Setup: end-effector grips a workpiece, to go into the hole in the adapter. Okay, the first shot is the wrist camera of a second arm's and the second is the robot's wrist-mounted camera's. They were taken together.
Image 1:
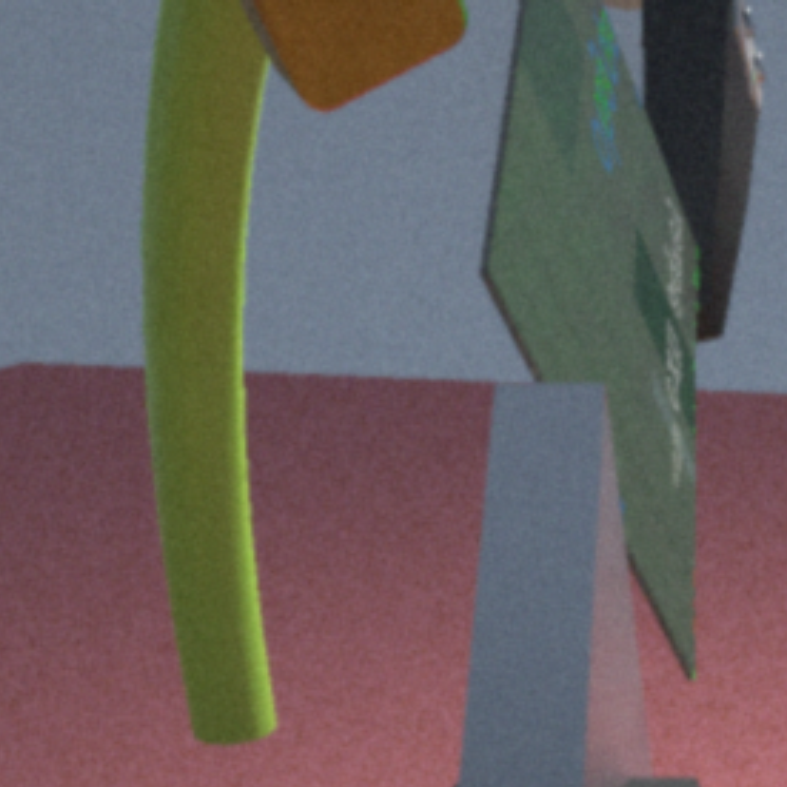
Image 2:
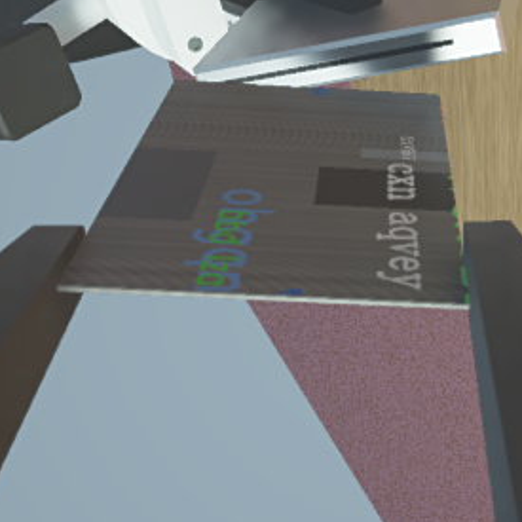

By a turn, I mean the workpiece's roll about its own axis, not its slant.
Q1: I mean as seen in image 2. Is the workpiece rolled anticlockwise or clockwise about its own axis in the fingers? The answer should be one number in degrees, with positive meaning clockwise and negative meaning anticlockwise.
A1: 4
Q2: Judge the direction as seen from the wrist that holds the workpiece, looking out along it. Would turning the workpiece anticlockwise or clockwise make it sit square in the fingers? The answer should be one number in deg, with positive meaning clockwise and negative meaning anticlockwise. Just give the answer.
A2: -4
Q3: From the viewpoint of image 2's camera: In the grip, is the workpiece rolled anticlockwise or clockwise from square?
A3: Clockwise
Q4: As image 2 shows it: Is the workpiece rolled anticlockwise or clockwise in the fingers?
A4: Clockwise
